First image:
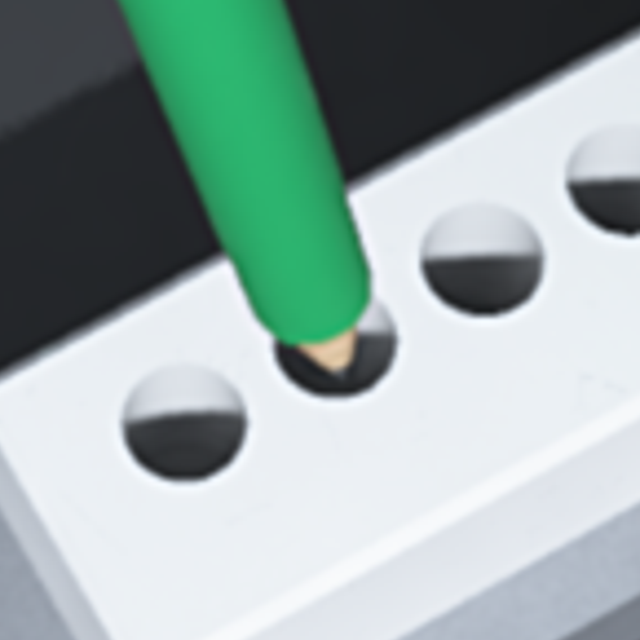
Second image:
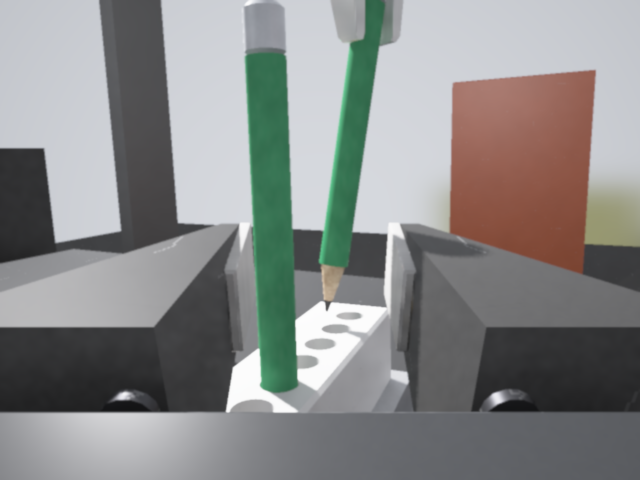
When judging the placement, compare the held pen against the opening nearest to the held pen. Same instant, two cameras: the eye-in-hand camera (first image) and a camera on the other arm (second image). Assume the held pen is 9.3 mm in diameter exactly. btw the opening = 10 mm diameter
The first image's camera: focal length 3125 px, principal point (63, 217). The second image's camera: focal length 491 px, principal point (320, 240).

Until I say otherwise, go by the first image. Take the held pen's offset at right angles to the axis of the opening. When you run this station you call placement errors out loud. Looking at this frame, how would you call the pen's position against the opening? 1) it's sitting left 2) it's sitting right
2

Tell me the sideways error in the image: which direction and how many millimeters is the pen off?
Right, 0.7 mm

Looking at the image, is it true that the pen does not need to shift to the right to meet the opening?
Yes

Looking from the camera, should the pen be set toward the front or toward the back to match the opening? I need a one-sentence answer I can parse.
It should be set toward the back.

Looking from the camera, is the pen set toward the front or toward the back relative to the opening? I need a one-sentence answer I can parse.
It is set toward the front.

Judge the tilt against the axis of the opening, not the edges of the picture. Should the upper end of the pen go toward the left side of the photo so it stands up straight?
No

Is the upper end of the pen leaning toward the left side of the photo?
Yes

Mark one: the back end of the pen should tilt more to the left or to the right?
right

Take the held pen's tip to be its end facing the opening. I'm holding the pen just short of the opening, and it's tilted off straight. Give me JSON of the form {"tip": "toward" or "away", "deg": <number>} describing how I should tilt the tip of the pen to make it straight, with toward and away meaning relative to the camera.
{"tip": "away", "deg": 1.7}
